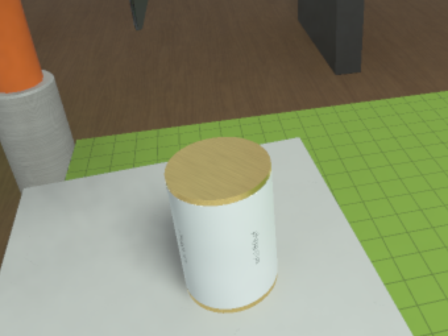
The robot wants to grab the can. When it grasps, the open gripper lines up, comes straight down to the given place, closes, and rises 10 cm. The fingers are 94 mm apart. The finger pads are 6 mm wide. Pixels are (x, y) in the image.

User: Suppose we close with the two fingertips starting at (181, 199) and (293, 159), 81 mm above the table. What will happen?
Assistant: A finger hits the can on the way in.
